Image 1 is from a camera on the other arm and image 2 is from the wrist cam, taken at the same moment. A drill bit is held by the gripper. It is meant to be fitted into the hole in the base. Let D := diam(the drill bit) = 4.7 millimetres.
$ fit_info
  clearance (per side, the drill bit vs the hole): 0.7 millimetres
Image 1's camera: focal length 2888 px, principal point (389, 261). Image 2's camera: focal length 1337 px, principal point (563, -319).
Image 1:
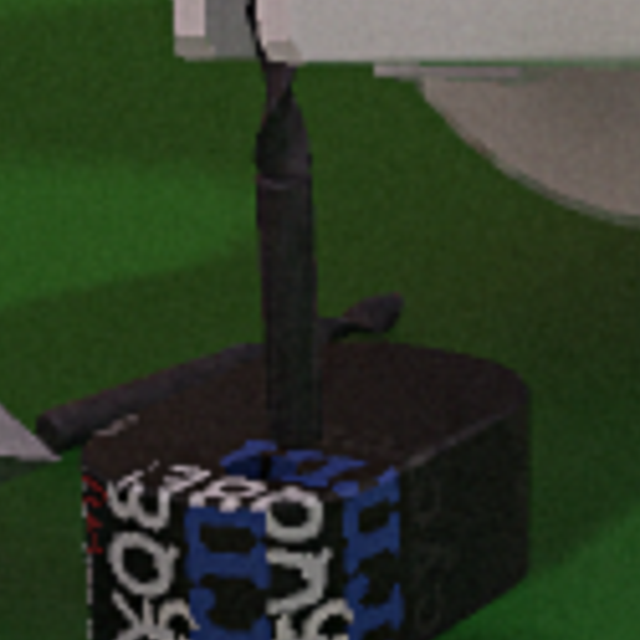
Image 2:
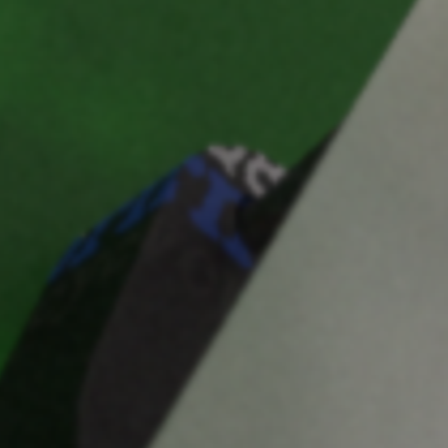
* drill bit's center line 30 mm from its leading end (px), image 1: (280, 112)
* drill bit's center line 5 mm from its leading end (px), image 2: (286, 205)
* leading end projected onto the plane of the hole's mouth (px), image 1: (297, 457)
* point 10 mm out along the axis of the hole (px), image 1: (256, 355)
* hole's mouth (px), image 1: (261, 468)
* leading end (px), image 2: (250, 236)
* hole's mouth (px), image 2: (258, 222)
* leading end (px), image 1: (296, 440)
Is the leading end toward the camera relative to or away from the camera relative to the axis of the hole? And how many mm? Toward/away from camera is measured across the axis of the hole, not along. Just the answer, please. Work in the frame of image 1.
away, 2 mm
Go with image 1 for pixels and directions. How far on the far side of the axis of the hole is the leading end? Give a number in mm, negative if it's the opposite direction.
2
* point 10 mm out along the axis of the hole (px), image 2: (329, 173)
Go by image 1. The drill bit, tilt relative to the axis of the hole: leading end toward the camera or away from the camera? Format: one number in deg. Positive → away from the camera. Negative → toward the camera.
8
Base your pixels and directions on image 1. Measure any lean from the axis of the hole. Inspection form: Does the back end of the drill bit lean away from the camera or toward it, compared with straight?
The back end leans 8° toward the camera.
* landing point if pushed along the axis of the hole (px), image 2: (240, 243)
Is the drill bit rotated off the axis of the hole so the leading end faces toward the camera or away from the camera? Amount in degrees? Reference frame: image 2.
toward, 4 degrees
